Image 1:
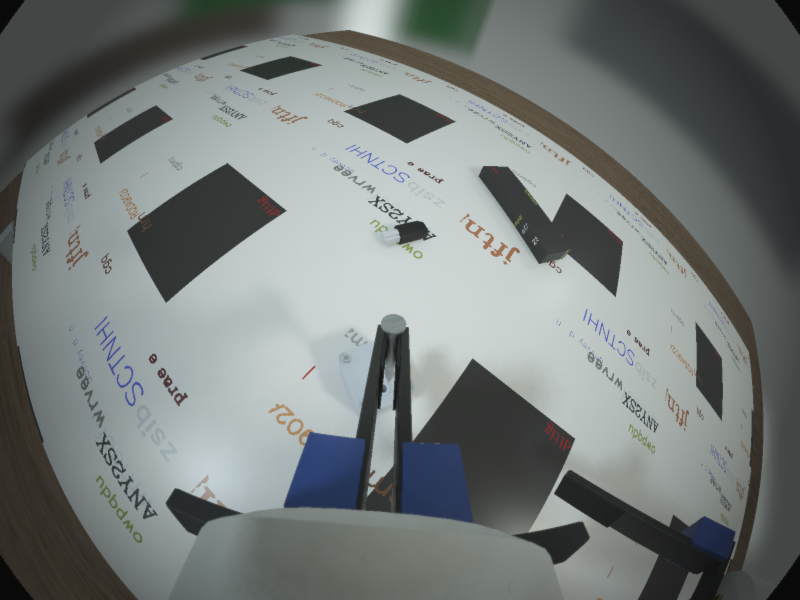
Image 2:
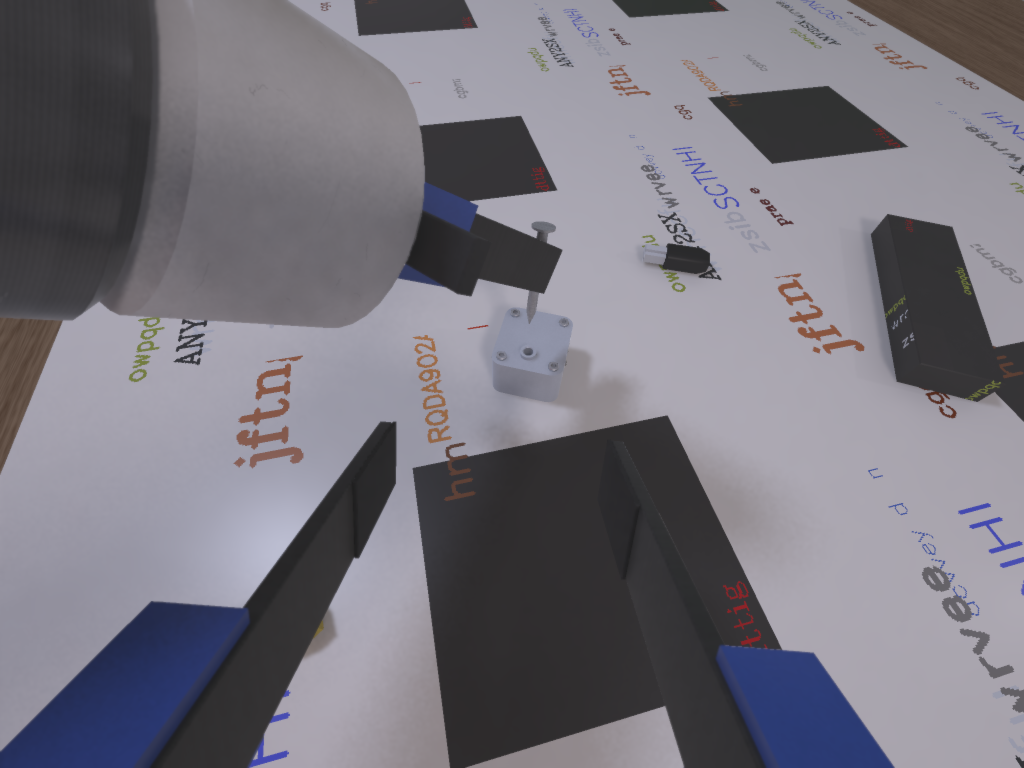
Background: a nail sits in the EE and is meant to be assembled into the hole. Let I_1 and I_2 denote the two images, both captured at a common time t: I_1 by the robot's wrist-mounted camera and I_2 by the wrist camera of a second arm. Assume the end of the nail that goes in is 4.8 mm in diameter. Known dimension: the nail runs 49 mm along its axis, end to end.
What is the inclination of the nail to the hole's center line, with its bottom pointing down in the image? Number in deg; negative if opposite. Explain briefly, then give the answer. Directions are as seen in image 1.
Bottom at (388, 381)
30 mm back along its center line: (391, 350)
If it were straight, that would be at (399, 366)
The difference has a component of 17.4 px up in the image
At about 2.05 px/mm, that's 17.4 / 2.05 = 8.5 mm
Its back end leans asin(8.5 / 30) = 16° that way, so its bottom points down in the image
So: 16
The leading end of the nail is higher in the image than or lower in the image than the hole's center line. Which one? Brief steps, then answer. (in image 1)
Bottom at (388, 381), hole at (382, 388)
Gap along the axis ≈ 23.5 mm
Pushed straight in, it lands at (382, 390)
Its miss has a component of 1.8 px down in the image
Scale that way ≈ 1.55 px/mm
Offset = 1.8 / 1.55 = 1.2 mm
So: lower
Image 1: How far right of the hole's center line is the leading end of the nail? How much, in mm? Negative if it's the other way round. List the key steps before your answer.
Bottom at (388, 381), hole at (382, 388)
Gap along the axis ≈ 23.5 mm
Pushed straight in, it lands at (382, 390)
Its miss has a component of 0.1 px left
Scale that way ≈ 1.6 px/mm
Offset = 0.1 / 1.6 = 0.1 mm
So: -0.1
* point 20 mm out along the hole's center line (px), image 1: (387, 381)
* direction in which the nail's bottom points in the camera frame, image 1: [-0.07, 0.73, 0.68]
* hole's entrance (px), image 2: (528, 351)
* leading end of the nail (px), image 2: (529, 323)
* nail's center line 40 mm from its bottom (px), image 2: (540, 246)
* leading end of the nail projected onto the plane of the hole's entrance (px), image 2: (526, 352)
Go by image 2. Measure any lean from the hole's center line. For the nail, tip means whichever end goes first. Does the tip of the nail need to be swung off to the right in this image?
Yes.
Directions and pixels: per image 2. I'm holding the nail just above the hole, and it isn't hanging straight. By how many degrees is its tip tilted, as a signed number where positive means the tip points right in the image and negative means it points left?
-3°
